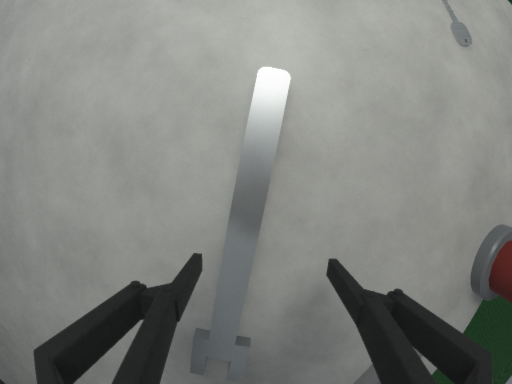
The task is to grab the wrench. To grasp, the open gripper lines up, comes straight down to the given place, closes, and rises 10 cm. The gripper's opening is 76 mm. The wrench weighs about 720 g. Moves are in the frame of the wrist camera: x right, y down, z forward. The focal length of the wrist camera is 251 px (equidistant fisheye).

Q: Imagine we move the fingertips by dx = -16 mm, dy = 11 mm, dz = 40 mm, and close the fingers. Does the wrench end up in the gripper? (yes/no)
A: yes

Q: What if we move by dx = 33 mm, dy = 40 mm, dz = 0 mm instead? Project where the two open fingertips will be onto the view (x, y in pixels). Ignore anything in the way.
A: (257, 322) and (368, 318)

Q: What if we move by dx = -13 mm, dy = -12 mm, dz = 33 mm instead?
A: (193, 233) and (298, 239)

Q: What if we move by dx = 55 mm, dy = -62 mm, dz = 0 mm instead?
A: (296, 157) and (406, 167)

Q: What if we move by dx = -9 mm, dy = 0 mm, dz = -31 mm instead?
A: (171, 277) and (326, 285)

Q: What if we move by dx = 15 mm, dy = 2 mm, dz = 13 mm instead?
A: (229, 260) and (342, 263)

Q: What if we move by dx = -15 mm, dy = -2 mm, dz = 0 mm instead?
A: (178, 257) and (304, 264)
